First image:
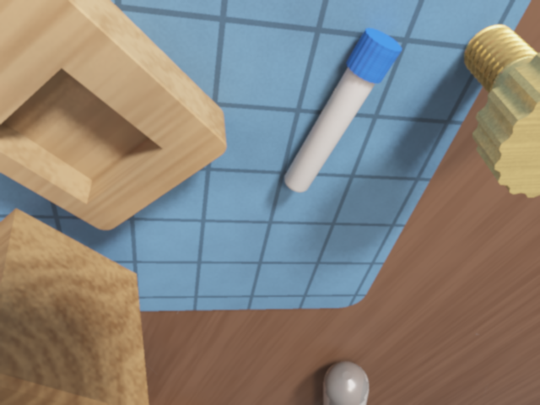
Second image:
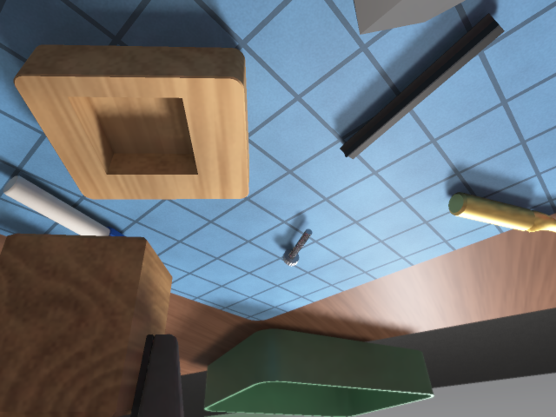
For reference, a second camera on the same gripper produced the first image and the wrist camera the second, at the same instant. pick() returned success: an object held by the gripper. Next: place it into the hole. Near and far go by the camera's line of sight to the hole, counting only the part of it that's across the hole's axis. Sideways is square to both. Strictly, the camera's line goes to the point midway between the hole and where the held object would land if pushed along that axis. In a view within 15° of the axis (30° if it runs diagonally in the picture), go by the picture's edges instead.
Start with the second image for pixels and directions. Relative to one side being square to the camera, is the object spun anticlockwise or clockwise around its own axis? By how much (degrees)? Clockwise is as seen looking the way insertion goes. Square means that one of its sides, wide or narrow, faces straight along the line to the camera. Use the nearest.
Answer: anticlockwise, 23°
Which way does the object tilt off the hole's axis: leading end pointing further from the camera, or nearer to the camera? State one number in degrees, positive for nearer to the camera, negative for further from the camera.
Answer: 10
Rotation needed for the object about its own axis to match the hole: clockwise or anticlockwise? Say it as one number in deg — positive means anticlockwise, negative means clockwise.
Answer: 2
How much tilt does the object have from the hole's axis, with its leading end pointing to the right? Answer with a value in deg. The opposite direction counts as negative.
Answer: -3
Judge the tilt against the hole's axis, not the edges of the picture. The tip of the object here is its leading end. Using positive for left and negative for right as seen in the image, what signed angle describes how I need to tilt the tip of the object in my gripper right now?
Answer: -3°
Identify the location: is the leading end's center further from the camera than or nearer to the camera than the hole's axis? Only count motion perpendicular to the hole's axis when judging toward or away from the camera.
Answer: nearer
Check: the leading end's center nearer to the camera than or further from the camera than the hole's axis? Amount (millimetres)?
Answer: nearer, 1 mm
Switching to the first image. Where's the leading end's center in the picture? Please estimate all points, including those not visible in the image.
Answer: (34, 280)
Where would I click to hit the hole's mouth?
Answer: (75, 144)
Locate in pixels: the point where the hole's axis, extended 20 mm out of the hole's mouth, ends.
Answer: (61, 194)
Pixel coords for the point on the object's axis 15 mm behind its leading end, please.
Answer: (26, 339)
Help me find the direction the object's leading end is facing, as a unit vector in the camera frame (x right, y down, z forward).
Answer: [-0.28, -0.62, 0.73]
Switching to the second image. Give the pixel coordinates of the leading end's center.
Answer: (103, 255)
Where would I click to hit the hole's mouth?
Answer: (140, 140)
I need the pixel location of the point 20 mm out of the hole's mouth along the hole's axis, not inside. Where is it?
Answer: (127, 184)
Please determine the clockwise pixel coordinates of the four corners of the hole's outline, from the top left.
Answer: (67, 96), (182, 97), (198, 174), (106, 174)
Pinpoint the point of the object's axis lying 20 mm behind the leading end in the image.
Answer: (84, 337)
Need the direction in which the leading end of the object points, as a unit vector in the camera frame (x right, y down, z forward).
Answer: [0.00, -0.89, 0.45]
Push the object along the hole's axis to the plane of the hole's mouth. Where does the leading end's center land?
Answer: (139, 137)
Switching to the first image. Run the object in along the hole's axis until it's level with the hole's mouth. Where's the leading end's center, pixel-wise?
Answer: (72, 147)
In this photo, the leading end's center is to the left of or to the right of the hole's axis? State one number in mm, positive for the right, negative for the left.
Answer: -1
